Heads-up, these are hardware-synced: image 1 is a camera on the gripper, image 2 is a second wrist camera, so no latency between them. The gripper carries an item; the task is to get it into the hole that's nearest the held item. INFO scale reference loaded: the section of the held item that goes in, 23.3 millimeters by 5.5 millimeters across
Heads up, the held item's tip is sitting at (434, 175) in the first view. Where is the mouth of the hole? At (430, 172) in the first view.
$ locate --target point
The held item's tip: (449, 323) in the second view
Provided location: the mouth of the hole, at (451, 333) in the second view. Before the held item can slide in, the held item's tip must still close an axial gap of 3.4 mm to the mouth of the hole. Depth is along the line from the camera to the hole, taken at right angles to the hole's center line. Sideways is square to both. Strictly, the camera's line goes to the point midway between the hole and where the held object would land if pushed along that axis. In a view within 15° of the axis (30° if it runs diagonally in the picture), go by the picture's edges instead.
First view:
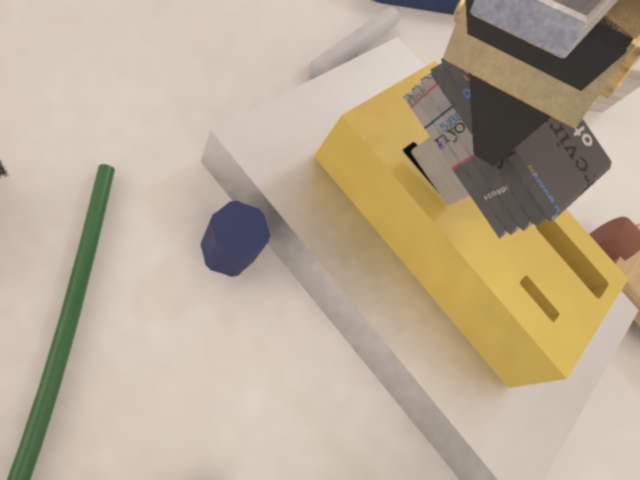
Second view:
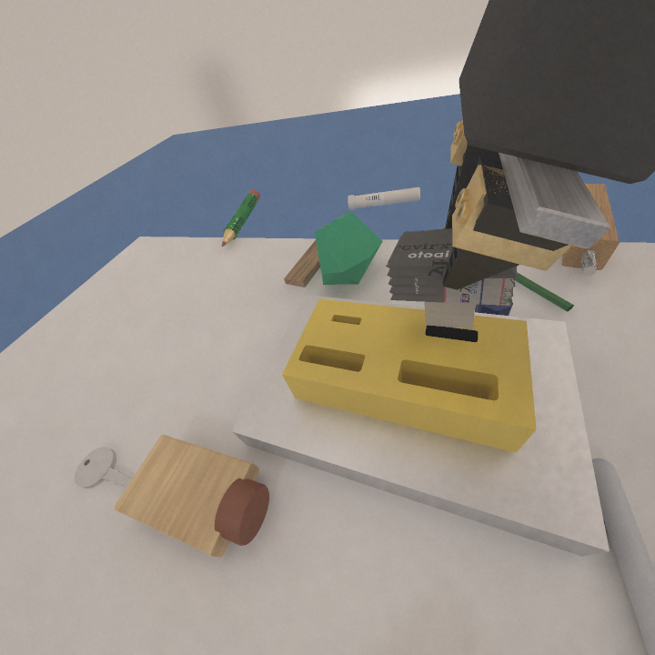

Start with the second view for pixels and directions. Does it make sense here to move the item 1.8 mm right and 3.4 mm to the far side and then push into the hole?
Not yet. That move goes the wrong way. Tilt the item's back end 7° right and 6° to the near side, pivoting on its tip. Twist it 3° counterclockwise, as seen from its back end. Move the item 1.8 mm right and 3.4 mm to the near side. Then slide it straight in.
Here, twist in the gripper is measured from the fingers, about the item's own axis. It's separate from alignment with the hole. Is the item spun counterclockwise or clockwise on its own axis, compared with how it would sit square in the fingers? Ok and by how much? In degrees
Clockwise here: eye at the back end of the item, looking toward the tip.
Clockwise, 7°
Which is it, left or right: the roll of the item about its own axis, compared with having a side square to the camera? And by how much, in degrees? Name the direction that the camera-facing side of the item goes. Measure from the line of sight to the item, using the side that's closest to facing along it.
Left, 6°
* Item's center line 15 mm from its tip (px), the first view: (460, 158)
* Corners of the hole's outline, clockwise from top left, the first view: (401, 149), (414, 140), (460, 194), (448, 204)
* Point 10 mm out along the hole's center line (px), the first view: (447, 157)
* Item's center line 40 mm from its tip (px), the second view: (450, 256)
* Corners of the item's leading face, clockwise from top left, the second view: (428, 318), (472, 322), (471, 328), (426, 325)
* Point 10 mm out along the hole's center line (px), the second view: (453, 320)
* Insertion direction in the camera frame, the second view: [0.19, 0.65, 0.74]
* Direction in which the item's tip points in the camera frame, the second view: [0.25, 0.74, 0.62]
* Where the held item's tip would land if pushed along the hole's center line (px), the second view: (448, 327)
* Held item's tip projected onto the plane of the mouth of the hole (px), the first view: (428, 180)
